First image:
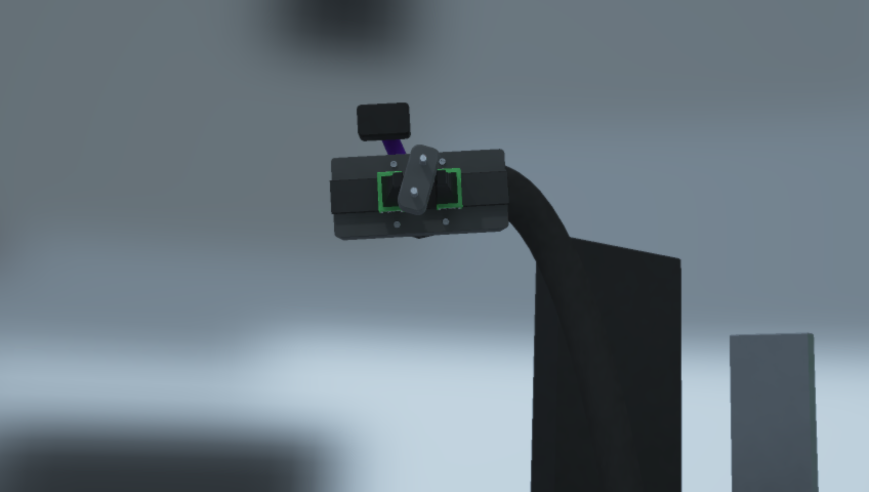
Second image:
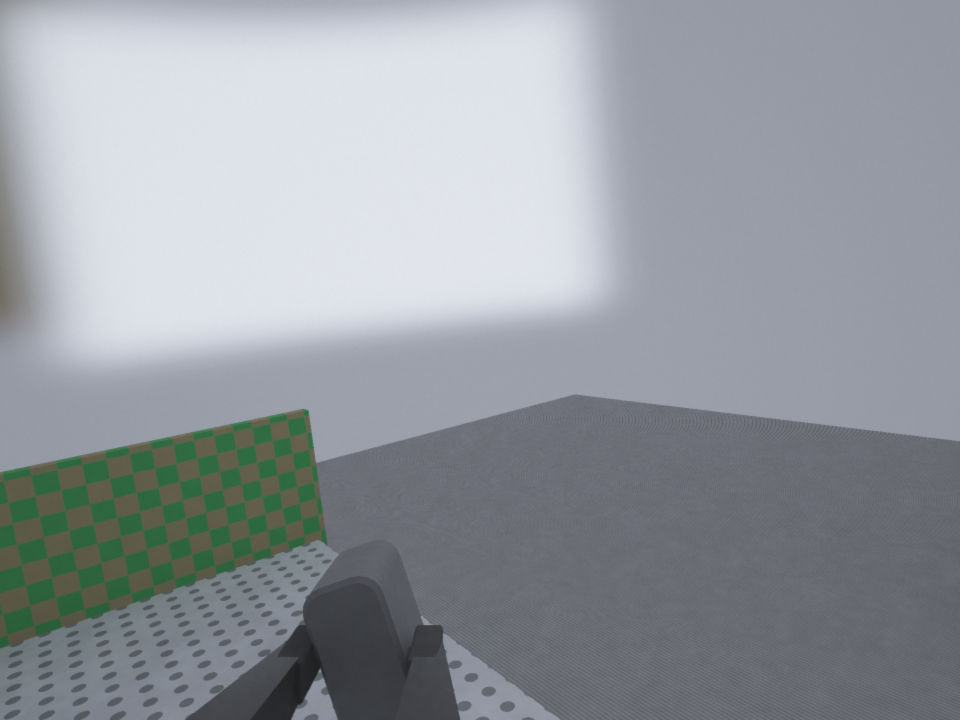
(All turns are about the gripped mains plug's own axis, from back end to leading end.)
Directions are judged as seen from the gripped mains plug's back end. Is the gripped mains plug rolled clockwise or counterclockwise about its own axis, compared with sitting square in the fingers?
Counterclockwise
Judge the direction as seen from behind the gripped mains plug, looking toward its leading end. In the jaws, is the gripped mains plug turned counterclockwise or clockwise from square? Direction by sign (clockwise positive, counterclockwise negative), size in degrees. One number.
-19
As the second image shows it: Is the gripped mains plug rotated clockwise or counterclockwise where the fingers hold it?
Counterclockwise
